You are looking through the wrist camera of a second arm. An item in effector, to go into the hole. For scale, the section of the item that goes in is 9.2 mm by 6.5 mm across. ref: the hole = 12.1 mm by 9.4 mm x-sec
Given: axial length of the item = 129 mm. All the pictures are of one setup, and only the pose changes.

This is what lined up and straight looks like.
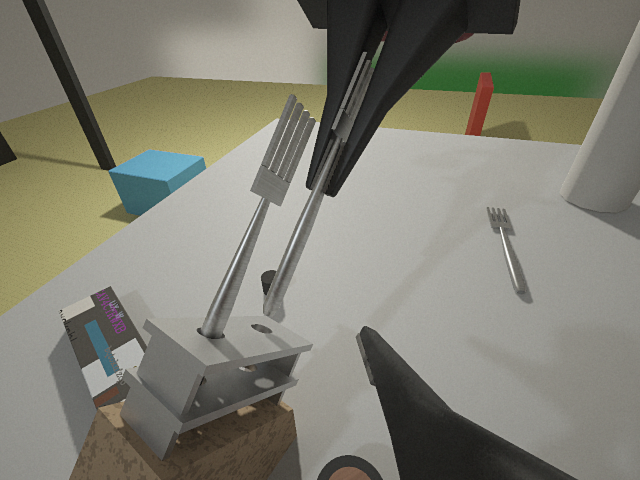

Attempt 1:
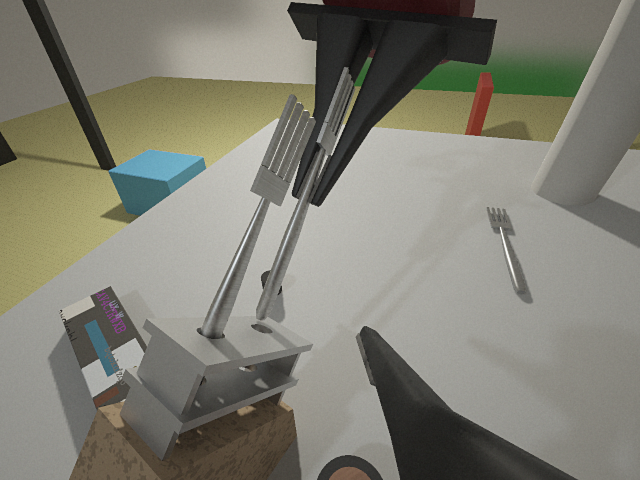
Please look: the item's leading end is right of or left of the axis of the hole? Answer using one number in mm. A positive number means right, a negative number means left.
-2.5
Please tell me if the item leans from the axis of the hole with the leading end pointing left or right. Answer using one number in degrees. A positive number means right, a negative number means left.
+2.0
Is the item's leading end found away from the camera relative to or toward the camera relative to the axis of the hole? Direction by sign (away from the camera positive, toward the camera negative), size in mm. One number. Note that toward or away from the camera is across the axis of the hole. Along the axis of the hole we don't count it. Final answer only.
+9.1
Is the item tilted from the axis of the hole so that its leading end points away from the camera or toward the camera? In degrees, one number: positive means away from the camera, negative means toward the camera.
+0.6
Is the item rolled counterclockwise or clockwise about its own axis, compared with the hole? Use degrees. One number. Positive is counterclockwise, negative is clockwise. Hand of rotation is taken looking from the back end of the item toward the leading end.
+9.3
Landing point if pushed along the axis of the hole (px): (259, 321)
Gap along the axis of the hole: 1.7 mm

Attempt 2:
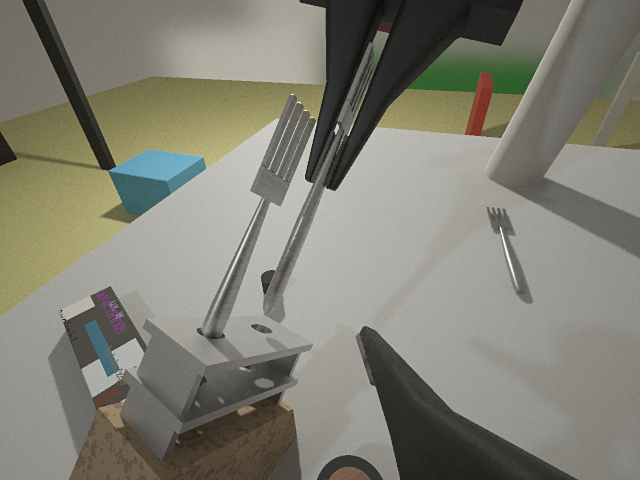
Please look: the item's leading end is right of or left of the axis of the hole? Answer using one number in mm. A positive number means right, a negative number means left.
-0.7
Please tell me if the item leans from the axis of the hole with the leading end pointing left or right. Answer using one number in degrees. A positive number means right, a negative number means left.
+0.2
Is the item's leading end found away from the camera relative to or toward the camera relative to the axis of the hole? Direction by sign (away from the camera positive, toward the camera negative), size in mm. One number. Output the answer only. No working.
-4.6
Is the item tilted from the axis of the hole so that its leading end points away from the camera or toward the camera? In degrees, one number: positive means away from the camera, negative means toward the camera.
-1.1
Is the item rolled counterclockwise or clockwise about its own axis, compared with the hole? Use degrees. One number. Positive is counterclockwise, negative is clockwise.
+14.9
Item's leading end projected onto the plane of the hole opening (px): (259, 330)
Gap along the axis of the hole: 10.0 mm

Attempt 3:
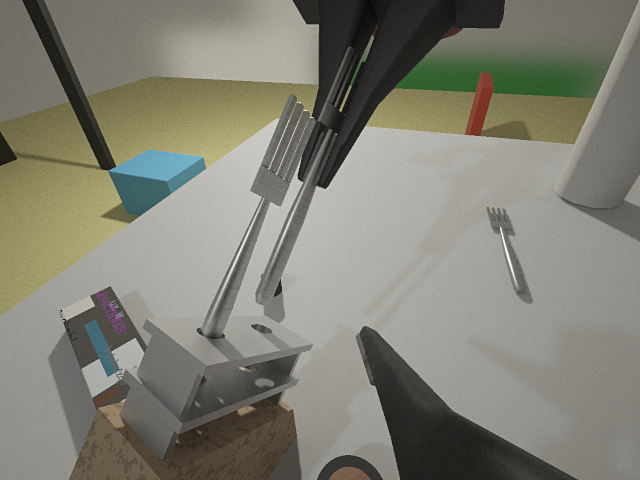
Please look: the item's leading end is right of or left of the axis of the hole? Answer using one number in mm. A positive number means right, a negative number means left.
-5.2
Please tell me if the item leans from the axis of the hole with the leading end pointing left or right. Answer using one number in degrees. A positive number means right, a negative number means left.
0.0
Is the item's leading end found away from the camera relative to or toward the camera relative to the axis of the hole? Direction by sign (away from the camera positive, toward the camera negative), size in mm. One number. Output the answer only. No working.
+3.7
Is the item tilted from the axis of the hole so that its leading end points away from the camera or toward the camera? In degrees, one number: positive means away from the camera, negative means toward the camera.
0.0
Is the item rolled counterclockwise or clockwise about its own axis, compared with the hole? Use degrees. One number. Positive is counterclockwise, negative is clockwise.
-21.3
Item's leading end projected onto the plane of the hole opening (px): (252, 322)
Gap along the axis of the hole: 10.1 mm

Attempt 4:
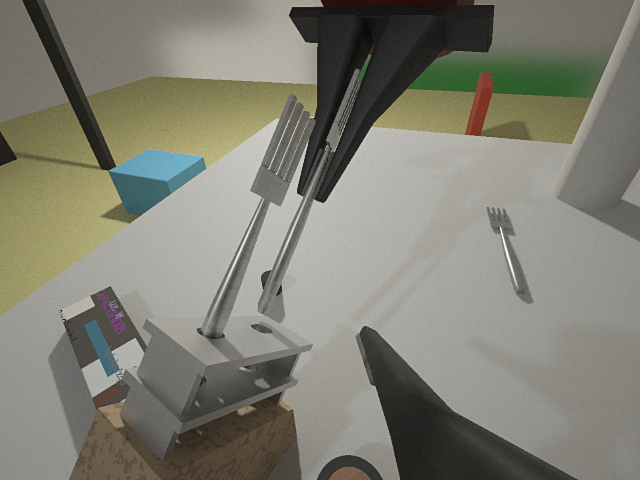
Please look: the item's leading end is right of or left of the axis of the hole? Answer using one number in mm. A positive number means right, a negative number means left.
-3.2
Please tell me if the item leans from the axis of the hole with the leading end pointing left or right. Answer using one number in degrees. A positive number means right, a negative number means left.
0.0
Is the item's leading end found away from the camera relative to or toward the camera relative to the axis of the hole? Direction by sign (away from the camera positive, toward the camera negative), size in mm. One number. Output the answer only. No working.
+11.3
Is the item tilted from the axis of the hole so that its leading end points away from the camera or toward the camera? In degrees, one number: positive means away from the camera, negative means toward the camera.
0.0
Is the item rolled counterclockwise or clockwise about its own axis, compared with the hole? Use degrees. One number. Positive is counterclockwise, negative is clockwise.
+19.0
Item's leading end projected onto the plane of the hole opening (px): (258, 320)
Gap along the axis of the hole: 4.4 mm

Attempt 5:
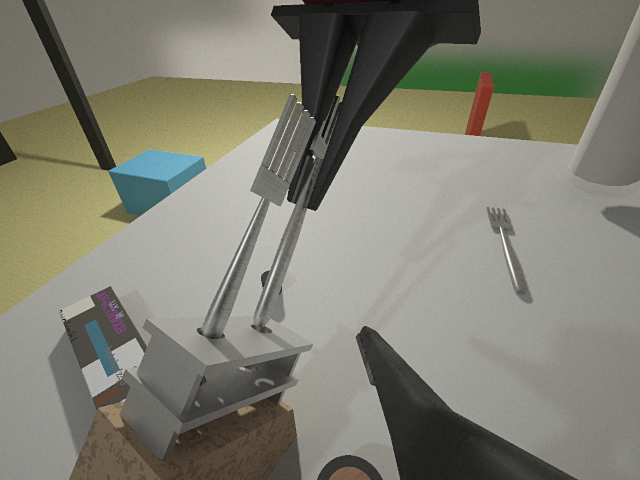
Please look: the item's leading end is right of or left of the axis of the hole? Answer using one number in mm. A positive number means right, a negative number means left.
-1.9
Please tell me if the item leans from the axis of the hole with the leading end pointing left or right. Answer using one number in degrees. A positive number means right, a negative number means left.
+2.9
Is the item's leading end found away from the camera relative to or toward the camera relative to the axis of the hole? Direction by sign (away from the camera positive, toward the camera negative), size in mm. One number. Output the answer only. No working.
-0.2
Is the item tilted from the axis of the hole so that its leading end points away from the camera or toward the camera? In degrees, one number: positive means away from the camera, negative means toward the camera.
-12.0
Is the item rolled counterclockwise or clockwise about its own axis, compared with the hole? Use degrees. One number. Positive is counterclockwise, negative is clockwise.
-1.7
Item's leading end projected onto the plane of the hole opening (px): (258, 327)
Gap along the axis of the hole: 0.7 mm

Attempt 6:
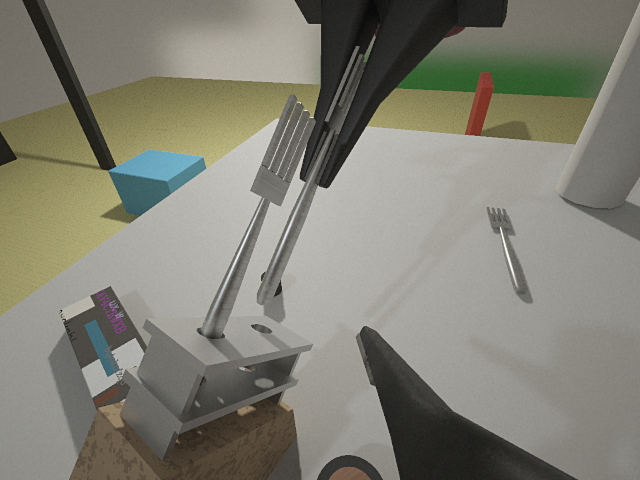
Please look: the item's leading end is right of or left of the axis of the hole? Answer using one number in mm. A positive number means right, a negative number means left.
-4.7
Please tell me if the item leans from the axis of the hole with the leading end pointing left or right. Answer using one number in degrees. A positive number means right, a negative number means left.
-0.2
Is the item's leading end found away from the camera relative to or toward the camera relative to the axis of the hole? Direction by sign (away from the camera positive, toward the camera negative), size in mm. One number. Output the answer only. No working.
+2.2
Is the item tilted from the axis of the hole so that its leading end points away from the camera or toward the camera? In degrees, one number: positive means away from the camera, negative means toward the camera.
-0.7
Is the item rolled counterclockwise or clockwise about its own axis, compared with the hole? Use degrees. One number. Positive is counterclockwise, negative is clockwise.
0.0
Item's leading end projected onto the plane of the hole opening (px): (253, 323)
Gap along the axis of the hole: 10.4 mm

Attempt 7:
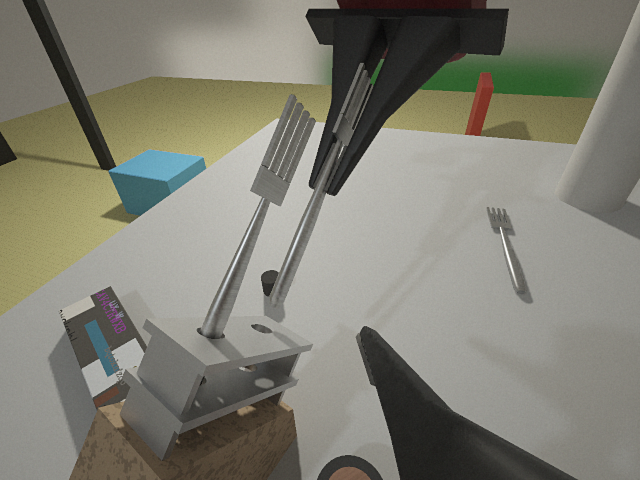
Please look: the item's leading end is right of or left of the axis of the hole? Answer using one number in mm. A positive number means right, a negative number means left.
+1.3
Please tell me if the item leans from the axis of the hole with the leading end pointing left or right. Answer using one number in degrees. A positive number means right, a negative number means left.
+0.5
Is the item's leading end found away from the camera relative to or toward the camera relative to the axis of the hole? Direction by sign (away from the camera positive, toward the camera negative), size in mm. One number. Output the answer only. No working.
+7.9
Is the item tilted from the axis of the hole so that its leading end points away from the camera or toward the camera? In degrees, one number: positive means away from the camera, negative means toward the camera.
-2.8
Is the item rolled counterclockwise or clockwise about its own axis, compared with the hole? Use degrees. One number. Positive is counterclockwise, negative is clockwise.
0.0
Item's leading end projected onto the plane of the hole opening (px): (266, 325)
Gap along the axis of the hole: 10.1 mm
